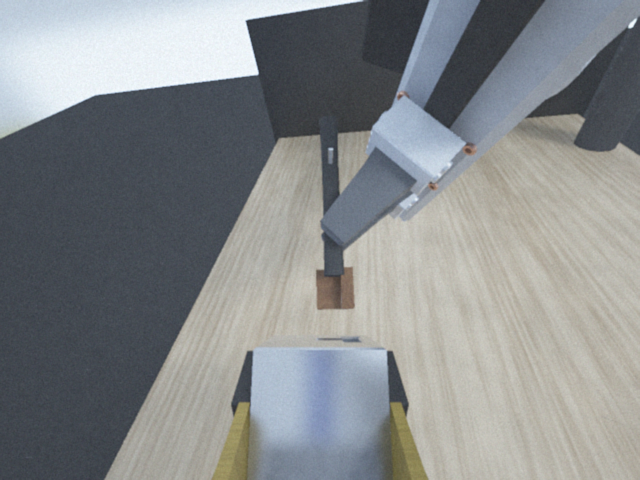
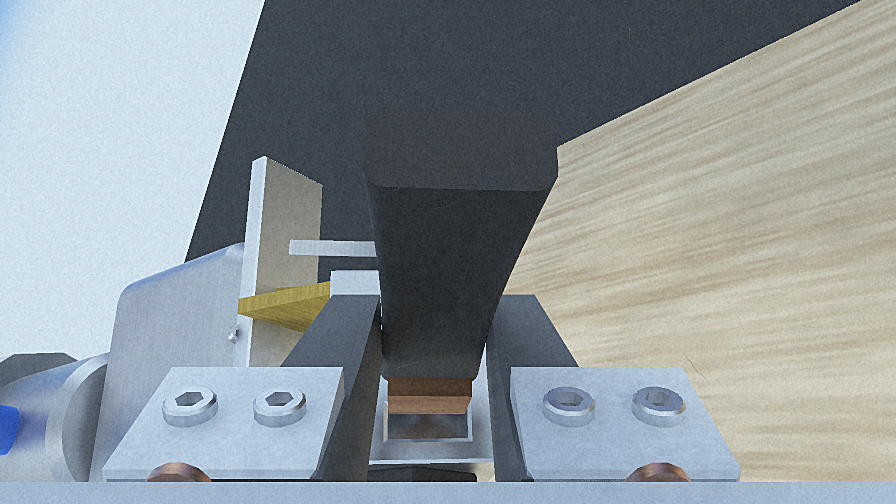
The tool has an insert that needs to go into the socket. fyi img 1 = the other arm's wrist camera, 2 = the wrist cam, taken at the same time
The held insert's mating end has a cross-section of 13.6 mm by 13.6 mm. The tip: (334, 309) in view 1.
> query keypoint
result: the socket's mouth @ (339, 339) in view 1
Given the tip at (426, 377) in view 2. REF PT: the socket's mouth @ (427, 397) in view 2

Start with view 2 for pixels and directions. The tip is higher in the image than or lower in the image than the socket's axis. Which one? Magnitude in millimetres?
higher, 2 mm

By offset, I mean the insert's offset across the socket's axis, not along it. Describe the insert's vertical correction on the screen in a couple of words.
Move it down

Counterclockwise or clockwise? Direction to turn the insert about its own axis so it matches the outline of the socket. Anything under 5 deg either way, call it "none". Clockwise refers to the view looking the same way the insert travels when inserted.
none

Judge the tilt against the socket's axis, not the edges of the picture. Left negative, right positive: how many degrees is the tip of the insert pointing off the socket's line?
-2°

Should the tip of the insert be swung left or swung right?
It should be swung right.

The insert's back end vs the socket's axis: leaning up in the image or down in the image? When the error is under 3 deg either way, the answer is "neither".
neither
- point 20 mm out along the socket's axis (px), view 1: (338, 284)
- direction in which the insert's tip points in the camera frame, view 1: [0.02, 0.97, -0.26]
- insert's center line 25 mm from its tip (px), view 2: (432, 336)
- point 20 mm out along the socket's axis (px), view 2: (427, 374)
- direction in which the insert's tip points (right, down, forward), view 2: [-0.06, 0.40, 0.91]
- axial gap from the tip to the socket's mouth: 11 mm
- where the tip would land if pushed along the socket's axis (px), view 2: (426, 389)
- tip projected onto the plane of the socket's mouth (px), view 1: (335, 339)
